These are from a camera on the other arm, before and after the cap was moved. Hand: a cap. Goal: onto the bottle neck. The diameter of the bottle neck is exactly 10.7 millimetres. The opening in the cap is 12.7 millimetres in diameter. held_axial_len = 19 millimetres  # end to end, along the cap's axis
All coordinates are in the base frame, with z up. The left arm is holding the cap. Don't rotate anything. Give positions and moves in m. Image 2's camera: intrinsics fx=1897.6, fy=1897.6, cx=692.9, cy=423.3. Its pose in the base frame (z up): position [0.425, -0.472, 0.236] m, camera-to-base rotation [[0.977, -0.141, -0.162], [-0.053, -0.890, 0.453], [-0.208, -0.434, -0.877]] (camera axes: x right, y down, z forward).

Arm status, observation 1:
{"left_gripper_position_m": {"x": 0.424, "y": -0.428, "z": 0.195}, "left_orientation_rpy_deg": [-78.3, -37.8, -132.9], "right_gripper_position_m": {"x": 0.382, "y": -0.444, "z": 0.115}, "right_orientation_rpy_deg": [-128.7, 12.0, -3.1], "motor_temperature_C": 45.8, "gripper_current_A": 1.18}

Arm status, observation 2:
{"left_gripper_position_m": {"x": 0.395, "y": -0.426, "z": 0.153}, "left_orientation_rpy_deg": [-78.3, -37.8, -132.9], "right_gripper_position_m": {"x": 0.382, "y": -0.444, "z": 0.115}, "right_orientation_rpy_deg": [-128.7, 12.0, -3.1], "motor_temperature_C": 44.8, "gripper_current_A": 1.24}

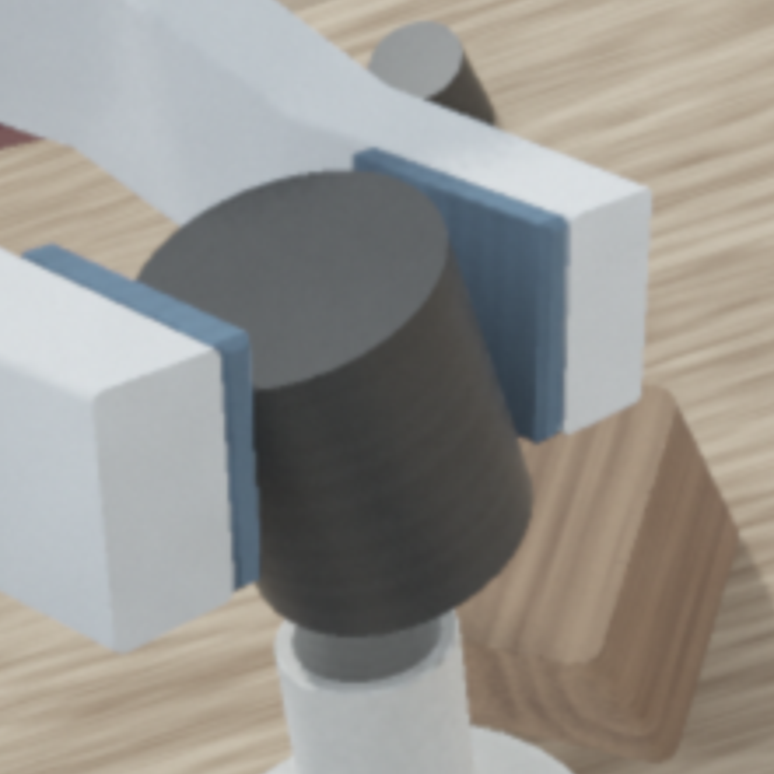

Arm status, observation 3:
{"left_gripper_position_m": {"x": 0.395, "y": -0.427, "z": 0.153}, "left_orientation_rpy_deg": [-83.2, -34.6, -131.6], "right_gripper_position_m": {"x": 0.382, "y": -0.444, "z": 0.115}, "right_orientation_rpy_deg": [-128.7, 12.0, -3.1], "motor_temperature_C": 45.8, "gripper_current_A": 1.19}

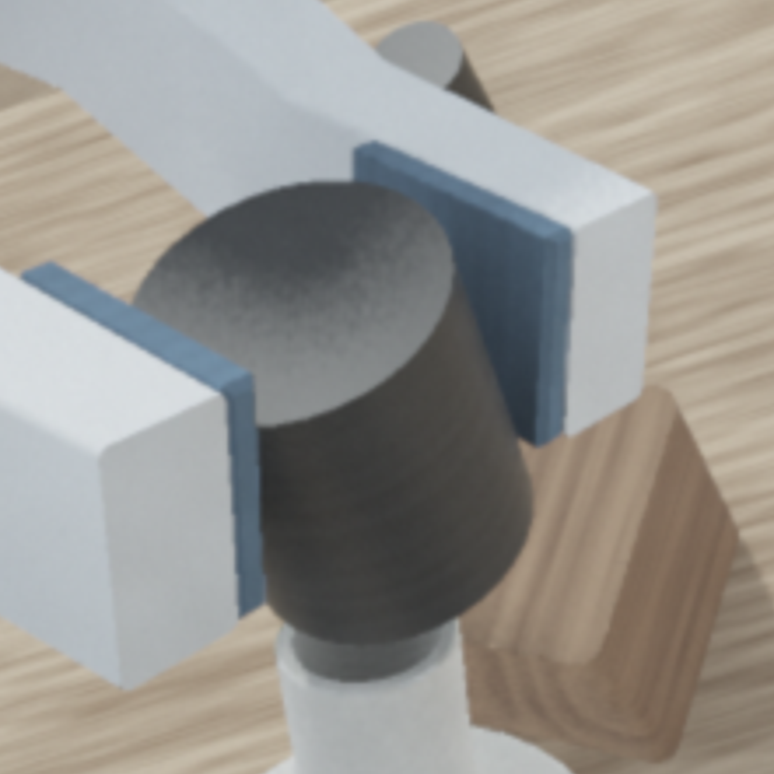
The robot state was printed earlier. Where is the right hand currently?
{"x": 0.382, "y": -0.444, "z": 0.115}
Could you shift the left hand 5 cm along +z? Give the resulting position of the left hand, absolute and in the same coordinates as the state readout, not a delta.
{"x": 0.395, "y": -0.427, "z": 0.203}
